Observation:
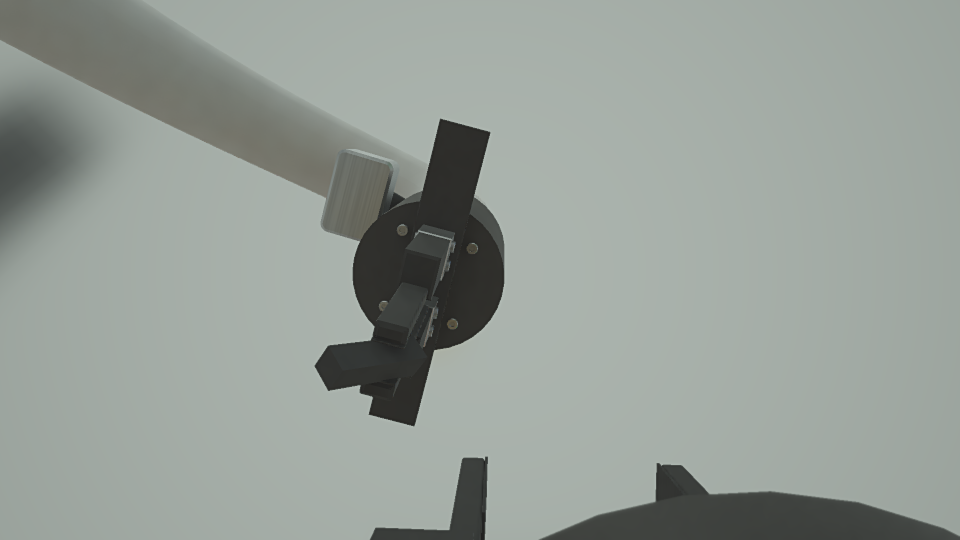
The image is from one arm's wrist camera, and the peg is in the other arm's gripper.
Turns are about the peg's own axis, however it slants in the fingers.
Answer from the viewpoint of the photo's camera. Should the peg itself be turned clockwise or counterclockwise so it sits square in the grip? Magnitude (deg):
counterclockwise, 27°
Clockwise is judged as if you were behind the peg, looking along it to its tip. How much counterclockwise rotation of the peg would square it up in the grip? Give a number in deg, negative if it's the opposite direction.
-27
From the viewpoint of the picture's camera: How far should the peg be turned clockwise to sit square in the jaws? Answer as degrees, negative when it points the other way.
-27
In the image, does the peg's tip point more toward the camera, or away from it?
toward
